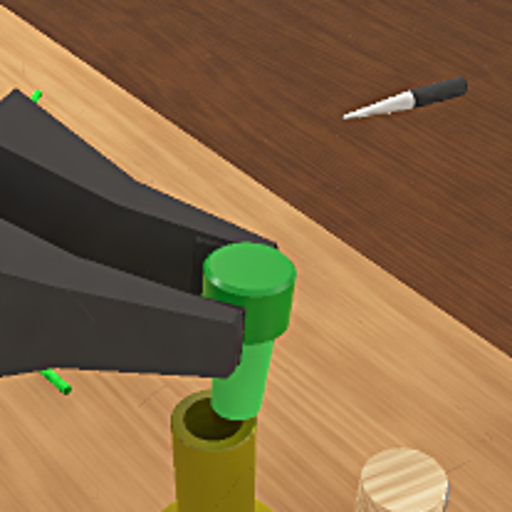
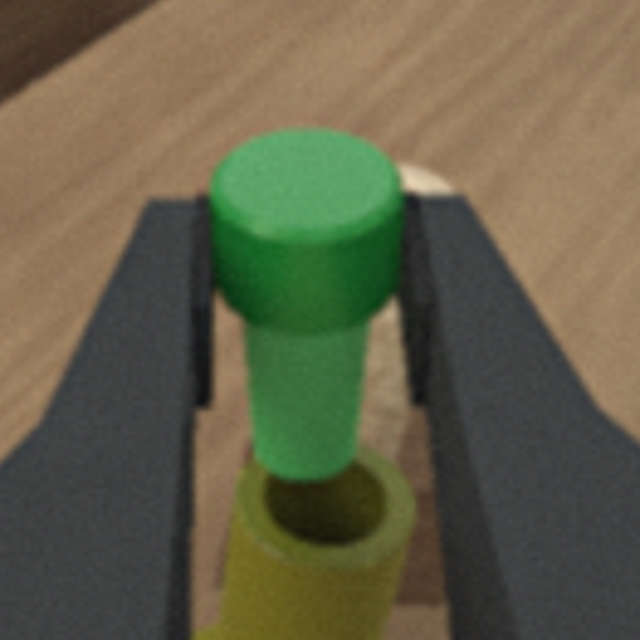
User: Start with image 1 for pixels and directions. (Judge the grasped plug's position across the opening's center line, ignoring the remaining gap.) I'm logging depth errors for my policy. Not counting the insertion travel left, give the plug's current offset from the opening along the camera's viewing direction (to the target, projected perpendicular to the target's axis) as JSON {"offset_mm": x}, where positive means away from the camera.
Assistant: {"offset_mm": 1.0}

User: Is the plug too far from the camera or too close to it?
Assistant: Too far from the camera, by 1.0 mm.

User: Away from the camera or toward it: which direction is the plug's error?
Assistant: Away from the camera.

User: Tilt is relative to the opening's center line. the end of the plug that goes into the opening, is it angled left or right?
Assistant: left

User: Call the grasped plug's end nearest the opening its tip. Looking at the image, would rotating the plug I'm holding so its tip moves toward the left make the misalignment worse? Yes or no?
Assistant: Yes

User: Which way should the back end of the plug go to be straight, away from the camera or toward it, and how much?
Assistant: Toward the camera, 4.8 degrees.

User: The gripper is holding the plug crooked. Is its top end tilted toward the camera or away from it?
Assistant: away

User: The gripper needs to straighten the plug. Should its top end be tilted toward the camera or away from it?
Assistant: toward

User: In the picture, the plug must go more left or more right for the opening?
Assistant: More left

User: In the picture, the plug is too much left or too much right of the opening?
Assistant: Too much right

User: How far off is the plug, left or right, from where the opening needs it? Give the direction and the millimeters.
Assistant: 5.7 mm right
